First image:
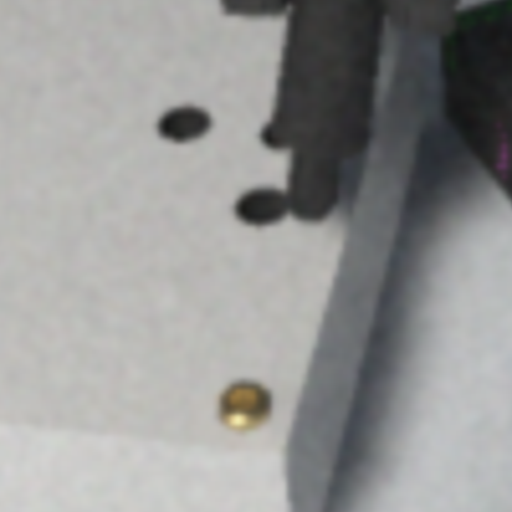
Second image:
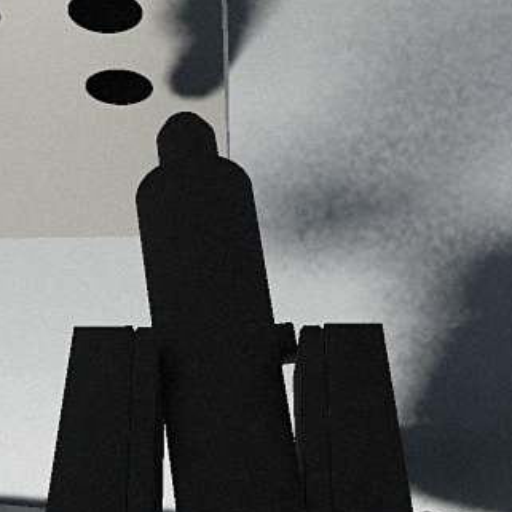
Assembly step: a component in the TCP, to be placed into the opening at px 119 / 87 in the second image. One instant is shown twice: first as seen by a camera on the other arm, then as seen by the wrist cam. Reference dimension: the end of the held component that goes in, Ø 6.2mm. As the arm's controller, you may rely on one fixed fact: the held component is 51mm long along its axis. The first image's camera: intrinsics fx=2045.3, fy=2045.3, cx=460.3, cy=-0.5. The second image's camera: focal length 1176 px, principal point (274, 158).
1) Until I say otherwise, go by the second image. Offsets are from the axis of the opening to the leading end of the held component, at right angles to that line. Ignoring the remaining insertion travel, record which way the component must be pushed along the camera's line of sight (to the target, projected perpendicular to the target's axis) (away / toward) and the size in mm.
Toward, 2.9 mm
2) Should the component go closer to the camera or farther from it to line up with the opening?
Closer
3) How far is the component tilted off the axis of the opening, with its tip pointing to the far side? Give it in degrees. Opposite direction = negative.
18
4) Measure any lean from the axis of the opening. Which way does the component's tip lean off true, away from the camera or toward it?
Away
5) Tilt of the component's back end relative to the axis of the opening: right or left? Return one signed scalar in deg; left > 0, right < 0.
-6
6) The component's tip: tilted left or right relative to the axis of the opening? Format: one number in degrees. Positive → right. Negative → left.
-6
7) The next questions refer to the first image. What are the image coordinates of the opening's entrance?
(262, 206)
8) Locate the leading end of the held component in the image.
(308, 214)
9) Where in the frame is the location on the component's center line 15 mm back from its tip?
(324, 101)
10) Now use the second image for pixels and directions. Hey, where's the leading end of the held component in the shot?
(184, 126)
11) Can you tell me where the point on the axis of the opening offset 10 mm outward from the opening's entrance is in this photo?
(115, 171)
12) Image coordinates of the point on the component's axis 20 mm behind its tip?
(205, 268)
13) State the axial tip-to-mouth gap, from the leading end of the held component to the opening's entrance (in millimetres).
2.8
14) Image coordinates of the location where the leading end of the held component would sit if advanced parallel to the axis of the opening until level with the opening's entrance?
(184, 104)
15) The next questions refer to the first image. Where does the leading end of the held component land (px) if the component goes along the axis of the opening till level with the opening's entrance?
(310, 231)
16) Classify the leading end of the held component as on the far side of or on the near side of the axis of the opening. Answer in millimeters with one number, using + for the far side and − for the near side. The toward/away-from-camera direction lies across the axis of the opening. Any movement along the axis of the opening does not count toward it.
-5.3
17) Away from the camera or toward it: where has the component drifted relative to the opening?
Toward it
